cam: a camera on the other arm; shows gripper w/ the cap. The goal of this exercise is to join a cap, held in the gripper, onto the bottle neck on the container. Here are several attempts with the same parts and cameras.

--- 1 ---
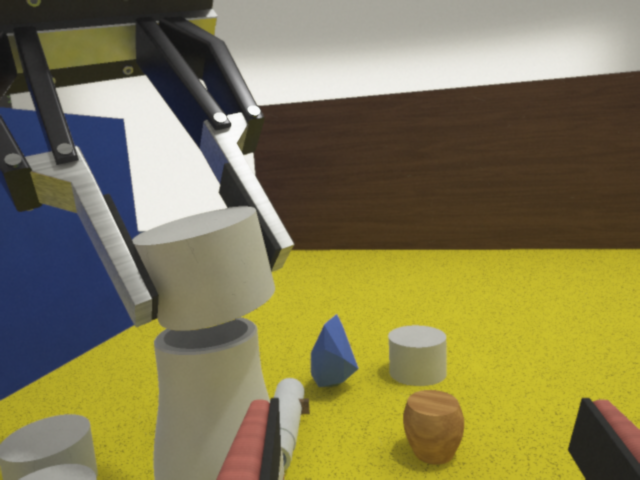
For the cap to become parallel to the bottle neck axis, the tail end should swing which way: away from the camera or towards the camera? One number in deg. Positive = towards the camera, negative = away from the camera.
-3
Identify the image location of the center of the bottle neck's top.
(206, 332)
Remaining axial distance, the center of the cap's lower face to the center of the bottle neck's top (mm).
11 mm

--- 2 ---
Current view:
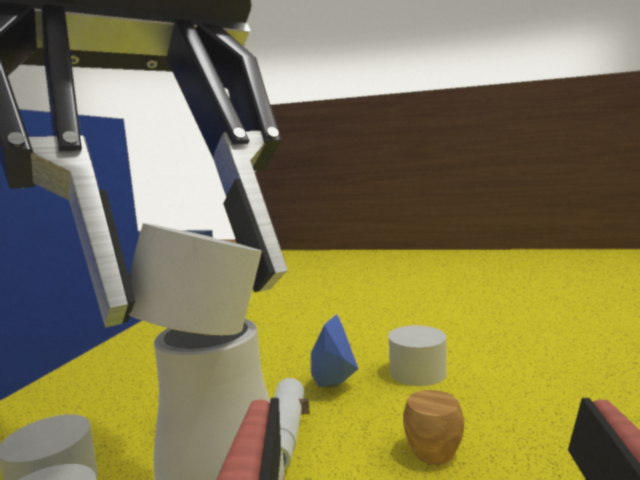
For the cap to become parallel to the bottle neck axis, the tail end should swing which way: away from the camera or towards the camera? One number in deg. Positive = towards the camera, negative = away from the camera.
6
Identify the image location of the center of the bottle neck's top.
(206, 332)
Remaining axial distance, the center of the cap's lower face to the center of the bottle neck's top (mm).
7 mm

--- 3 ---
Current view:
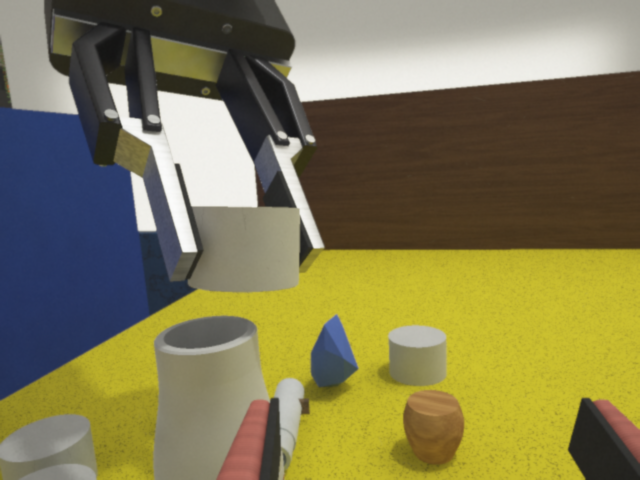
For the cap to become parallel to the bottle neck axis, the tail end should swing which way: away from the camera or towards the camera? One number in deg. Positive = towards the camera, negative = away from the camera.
6
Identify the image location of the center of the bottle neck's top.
(206, 332)
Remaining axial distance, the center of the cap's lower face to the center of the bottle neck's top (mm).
14 mm

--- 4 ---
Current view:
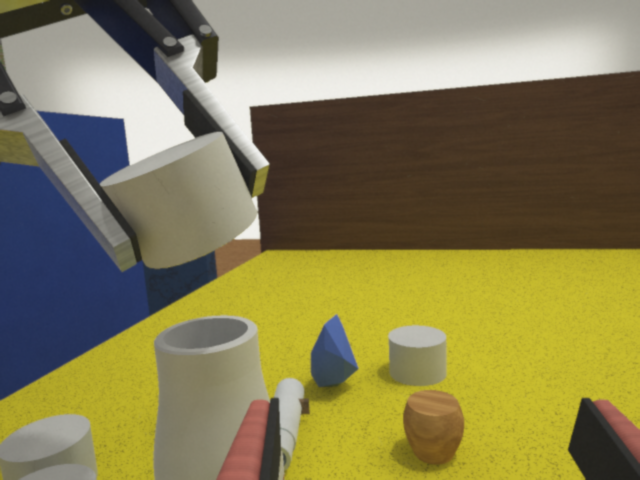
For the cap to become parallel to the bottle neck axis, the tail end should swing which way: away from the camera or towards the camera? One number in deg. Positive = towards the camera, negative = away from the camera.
-8
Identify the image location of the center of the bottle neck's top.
(206, 332)
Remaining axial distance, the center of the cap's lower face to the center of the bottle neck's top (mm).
35 mm

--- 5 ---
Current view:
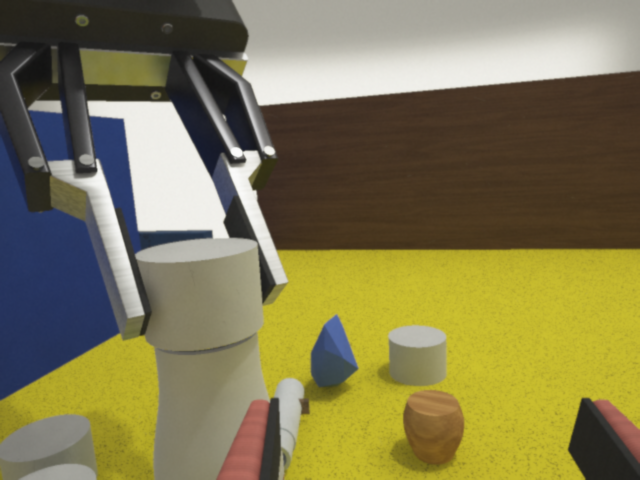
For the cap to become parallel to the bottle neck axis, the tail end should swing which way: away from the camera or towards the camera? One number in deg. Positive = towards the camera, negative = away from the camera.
0
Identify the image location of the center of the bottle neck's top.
(206, 332)
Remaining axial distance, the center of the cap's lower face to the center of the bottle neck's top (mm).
2 mm

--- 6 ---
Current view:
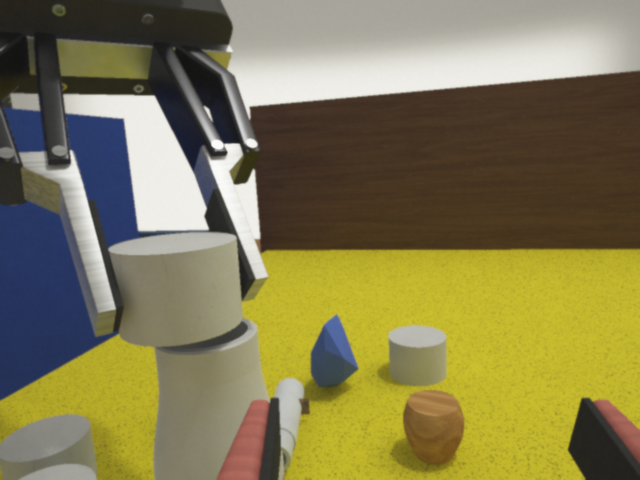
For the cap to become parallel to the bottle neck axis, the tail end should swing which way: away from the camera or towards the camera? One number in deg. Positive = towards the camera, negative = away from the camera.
0
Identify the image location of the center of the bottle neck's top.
(206, 332)
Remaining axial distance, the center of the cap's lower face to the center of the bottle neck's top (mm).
5 mm

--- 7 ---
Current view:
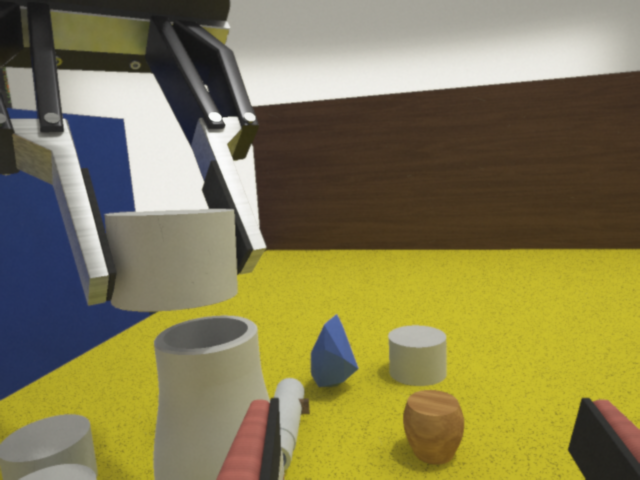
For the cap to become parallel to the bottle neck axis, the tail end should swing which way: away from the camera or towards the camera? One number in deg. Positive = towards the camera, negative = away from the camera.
4
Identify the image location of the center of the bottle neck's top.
(206, 332)
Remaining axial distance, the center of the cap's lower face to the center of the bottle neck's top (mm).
15 mm

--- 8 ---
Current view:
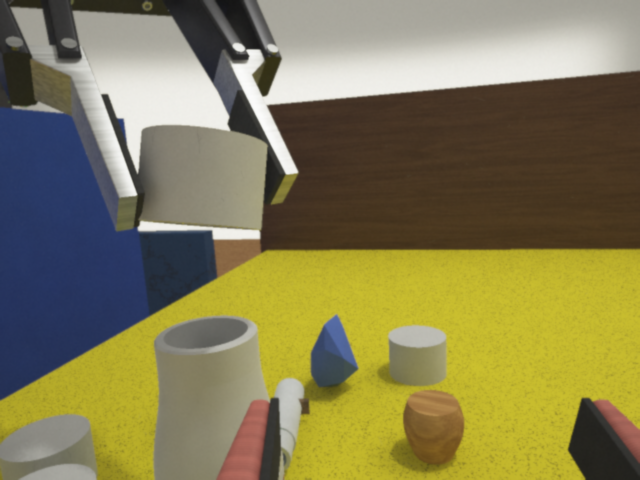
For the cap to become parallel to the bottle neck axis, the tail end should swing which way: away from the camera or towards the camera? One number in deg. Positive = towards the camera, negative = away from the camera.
8
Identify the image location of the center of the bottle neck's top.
(206, 332)
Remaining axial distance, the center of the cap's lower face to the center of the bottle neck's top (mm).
39 mm
